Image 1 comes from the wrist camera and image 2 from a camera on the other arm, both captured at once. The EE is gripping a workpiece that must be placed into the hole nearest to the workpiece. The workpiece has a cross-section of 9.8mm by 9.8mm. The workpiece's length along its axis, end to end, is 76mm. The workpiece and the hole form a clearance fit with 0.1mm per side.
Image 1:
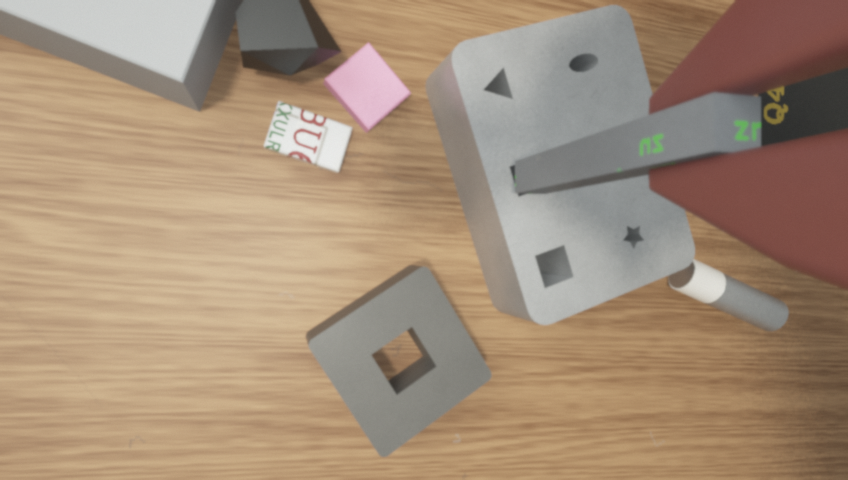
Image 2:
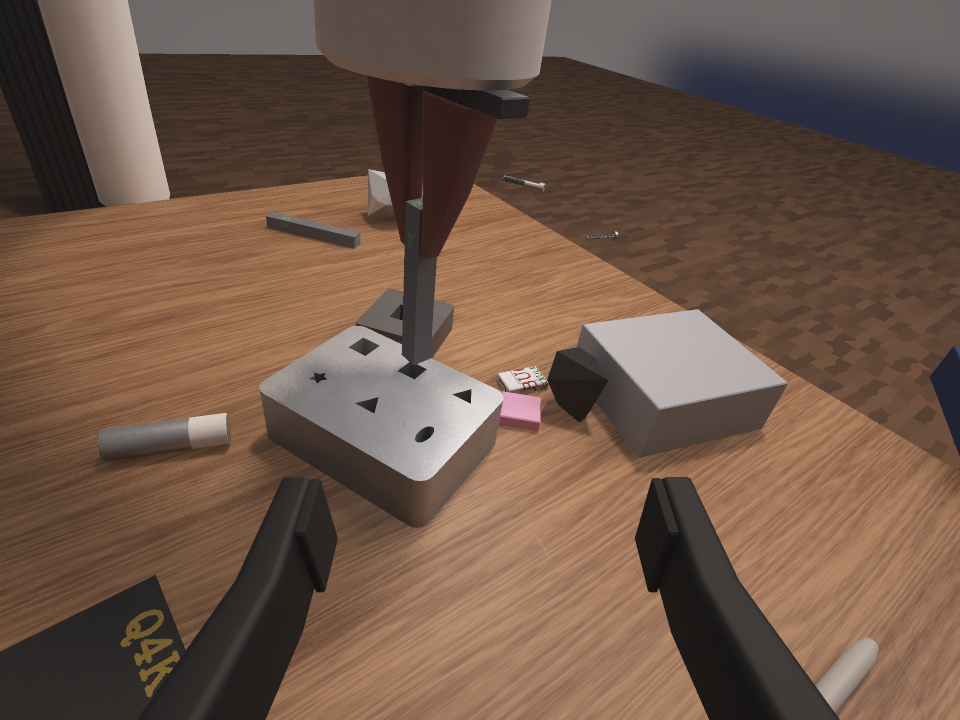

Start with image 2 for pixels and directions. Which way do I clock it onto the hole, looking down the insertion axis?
Counterclockwise

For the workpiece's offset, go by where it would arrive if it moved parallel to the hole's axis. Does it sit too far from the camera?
Yes.

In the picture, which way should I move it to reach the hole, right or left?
left
